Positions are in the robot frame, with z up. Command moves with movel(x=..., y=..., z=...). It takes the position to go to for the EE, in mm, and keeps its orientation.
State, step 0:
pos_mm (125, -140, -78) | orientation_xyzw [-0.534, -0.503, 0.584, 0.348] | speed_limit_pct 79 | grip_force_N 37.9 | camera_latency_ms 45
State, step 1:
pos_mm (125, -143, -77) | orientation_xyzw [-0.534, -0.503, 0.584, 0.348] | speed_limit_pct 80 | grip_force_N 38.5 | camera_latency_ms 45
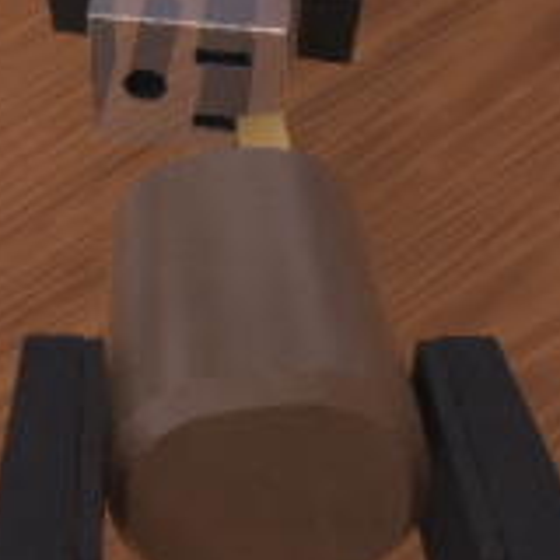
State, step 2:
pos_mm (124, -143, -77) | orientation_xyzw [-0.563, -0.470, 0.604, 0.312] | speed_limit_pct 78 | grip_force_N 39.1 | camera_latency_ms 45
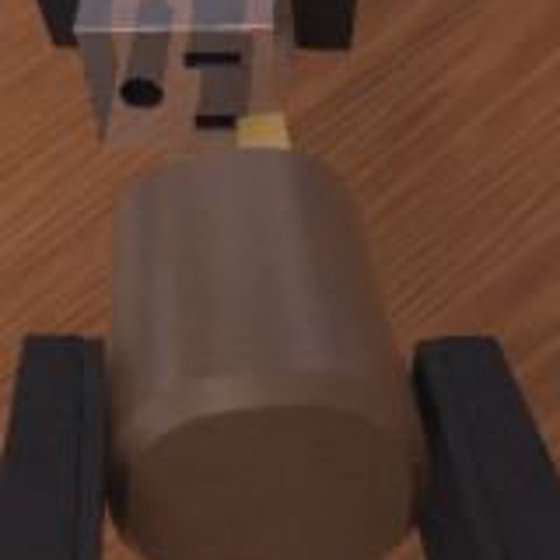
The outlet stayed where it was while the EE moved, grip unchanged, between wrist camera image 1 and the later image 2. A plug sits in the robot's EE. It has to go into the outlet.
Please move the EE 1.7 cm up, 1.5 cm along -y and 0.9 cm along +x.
movel(x=133, y=-158, z=-60)
